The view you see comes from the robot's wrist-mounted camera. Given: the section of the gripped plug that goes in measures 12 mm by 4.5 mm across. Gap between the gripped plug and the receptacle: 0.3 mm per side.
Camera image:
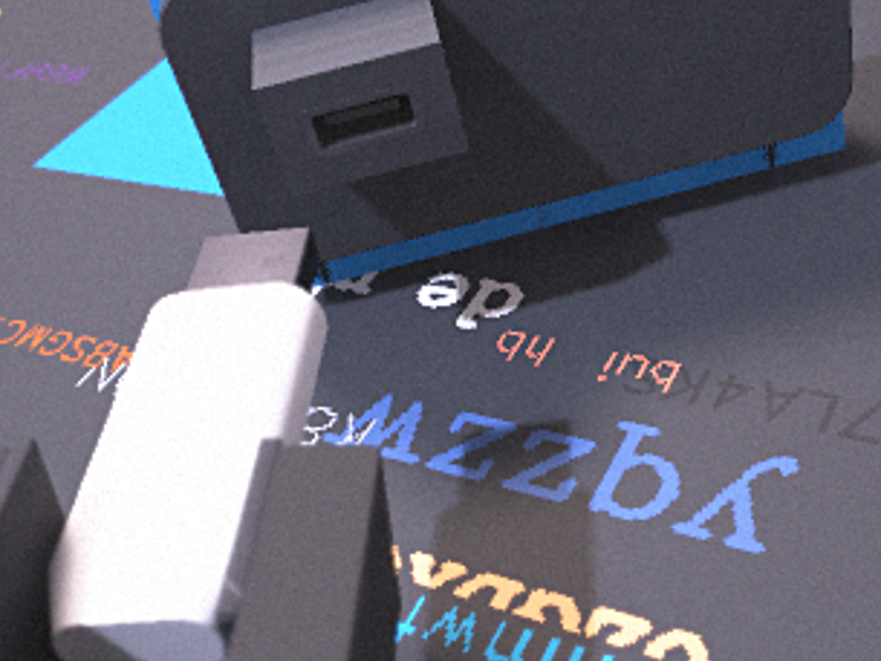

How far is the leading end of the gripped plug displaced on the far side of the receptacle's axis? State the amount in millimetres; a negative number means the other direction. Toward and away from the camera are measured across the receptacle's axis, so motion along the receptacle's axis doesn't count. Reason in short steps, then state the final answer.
Leading end at (262, 247), receptacle at (364, 121)
Gap along the axis ≈ 24.9 mm
Pushed straight in, it lands at (263, 133)
Its miss has a component of 7.7 px away from the camera
Scale that way ≈ 6.97 px/mm
Offset = 7.7 / 6.97 = 1.1 mm
So: 1.1

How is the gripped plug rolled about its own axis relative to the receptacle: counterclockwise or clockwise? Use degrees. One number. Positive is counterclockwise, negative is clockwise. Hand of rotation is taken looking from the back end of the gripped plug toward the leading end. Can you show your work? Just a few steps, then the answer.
Across its leading end, its midline runs from (209, 252) to (316, 242)
Matched to the receptacle, that would run from (210, 255) to (315, 239)
So it's rolled about 3° clockwise
So: -3

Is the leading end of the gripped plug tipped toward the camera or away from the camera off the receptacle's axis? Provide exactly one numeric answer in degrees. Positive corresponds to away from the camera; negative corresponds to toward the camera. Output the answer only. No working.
-3

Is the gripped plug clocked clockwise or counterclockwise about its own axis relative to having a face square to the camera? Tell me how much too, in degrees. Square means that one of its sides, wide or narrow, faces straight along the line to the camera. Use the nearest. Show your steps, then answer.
Across its leading end, its midline runs from (209, 252) to (316, 242)
Square to the camera, that would run from (207, 231) to (316, 263)
So it's rolled about 28° counterclockwise
So: Counterclockwise, 28 degrees

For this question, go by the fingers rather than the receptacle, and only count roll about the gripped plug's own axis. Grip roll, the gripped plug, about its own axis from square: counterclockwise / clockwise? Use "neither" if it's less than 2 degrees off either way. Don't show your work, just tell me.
Counterclockwise

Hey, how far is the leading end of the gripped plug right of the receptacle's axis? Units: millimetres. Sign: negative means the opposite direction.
-12.5

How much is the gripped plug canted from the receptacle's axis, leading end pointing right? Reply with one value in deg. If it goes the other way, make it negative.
11

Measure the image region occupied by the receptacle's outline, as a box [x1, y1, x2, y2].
[309, 91, 417, 150]

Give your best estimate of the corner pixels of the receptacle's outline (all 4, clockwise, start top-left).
(309, 117), (407, 91), (417, 125), (321, 150)

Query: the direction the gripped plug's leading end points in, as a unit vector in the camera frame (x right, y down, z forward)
[0.02, -0.61, 0.79]

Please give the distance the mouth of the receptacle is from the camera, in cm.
15.9 cm
